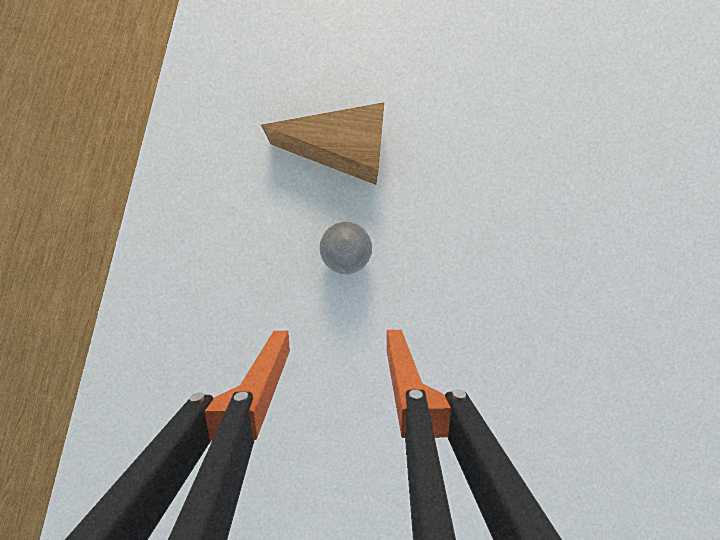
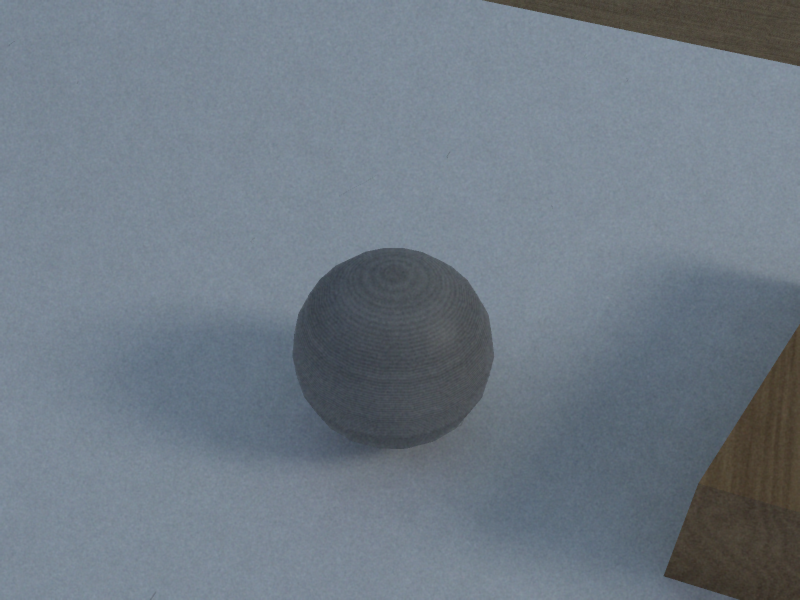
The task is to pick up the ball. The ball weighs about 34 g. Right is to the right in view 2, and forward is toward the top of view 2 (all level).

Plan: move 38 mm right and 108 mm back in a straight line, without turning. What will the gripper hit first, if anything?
Nothing
